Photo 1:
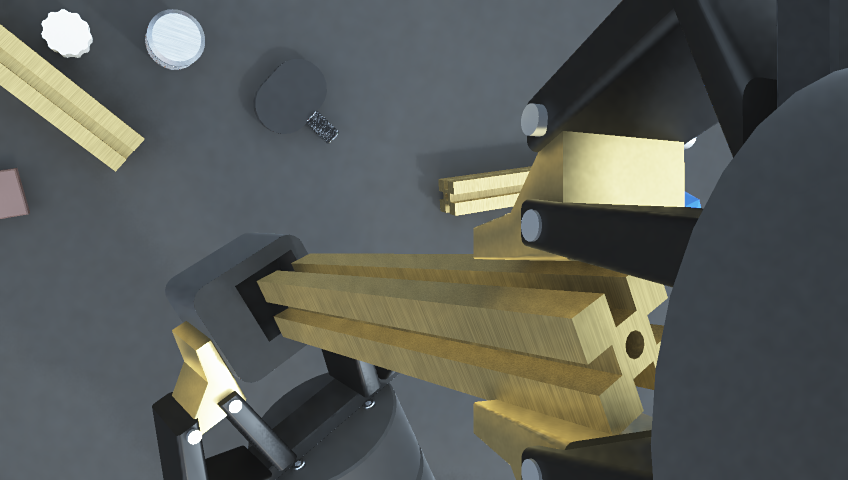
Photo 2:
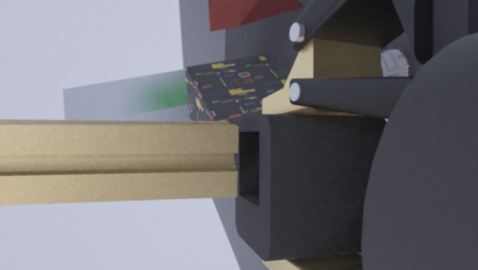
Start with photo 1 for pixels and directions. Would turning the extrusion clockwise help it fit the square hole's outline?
No.
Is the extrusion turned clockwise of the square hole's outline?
Yes.
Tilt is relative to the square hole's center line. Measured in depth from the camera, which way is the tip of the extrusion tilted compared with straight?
Away from the camera
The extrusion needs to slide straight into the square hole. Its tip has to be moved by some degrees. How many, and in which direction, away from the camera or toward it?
2 degrees, toward the camera.
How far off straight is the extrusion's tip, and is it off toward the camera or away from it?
2°, away from the camera
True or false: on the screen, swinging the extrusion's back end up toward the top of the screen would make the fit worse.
True
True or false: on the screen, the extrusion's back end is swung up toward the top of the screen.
True
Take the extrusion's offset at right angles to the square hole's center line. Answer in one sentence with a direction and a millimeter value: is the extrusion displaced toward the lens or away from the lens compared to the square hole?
It is displaced 3.0 mm away from the lens.
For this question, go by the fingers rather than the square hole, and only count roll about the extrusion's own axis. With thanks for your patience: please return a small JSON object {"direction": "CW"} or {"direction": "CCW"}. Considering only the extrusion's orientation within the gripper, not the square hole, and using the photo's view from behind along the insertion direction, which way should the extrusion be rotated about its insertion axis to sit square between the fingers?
{"direction": "CW"}
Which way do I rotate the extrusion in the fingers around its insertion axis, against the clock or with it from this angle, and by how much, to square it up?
With the clock, 26°
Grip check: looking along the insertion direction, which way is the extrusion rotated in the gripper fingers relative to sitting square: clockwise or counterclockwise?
Counterclockwise
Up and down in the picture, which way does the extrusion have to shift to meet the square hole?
Down
